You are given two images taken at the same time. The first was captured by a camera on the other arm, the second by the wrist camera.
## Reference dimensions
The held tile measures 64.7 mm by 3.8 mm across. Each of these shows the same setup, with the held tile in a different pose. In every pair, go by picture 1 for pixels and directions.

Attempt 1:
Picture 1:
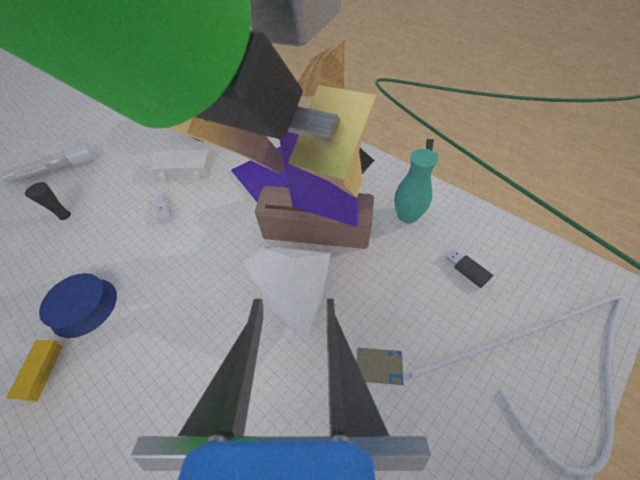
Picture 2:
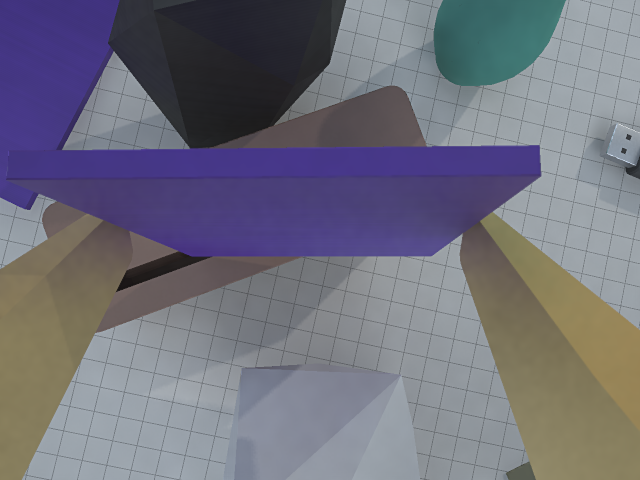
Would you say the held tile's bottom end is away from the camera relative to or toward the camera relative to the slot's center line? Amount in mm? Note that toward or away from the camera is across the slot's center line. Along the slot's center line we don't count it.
16 mm toward
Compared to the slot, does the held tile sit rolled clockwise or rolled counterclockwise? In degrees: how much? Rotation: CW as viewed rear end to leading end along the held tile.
21° clockwise
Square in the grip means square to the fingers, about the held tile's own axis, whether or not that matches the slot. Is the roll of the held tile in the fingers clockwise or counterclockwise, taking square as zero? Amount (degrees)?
0°

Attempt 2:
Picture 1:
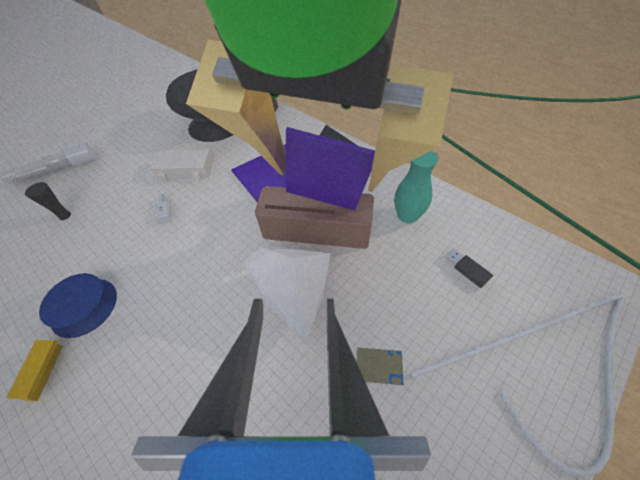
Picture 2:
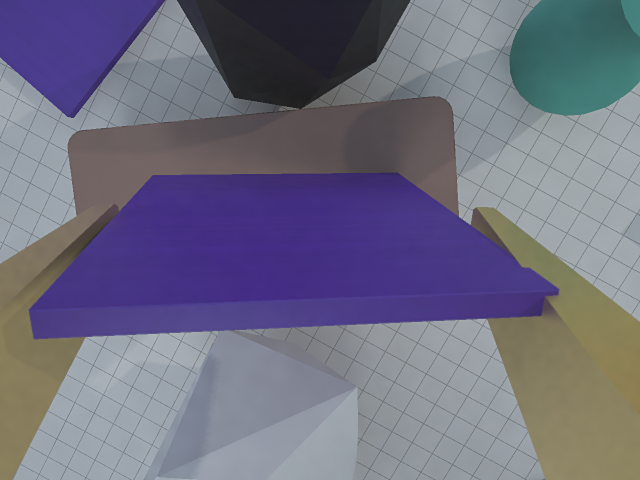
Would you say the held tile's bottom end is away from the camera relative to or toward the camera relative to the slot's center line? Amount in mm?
3 mm away
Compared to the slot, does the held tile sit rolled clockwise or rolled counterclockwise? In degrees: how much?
5° clockwise
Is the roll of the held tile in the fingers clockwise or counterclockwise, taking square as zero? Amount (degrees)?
0°
